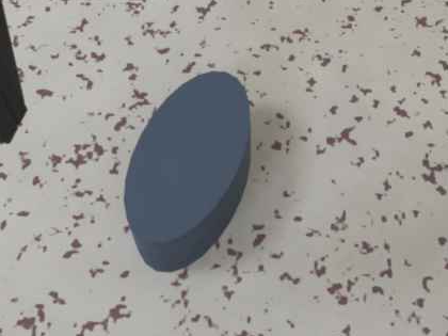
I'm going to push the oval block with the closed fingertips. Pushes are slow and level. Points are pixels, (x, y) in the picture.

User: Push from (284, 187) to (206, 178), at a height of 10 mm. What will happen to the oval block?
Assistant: It slides along with almost no turn.
